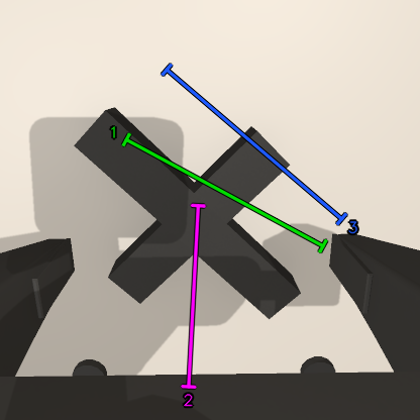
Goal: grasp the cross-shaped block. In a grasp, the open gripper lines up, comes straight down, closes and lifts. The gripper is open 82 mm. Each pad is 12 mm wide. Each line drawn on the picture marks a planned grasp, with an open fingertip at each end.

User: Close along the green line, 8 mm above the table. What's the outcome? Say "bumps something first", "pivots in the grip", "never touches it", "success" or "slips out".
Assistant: bumps something first
